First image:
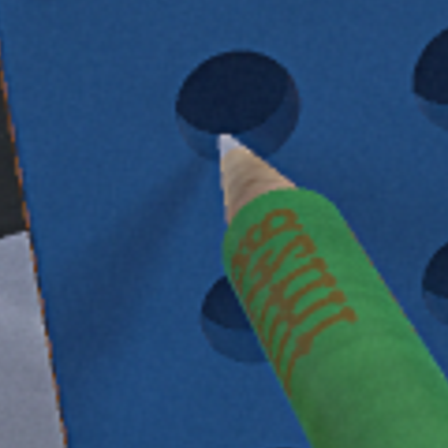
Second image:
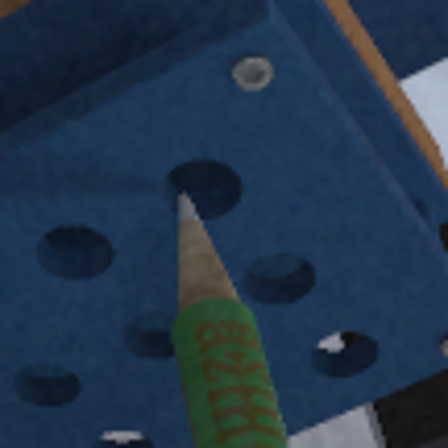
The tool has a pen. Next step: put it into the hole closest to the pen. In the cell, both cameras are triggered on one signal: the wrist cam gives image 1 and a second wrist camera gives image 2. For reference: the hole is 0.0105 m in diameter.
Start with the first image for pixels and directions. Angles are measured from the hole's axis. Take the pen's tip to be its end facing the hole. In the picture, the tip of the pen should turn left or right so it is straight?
right
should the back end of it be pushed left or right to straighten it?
left
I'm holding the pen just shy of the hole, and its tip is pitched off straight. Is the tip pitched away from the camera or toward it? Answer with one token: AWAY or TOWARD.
AWAY
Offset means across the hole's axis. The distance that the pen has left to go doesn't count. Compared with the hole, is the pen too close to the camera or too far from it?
Too far
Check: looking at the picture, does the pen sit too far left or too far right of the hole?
Too far left
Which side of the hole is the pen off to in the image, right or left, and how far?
Left, 1.9 mm
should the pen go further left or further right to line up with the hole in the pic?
further right
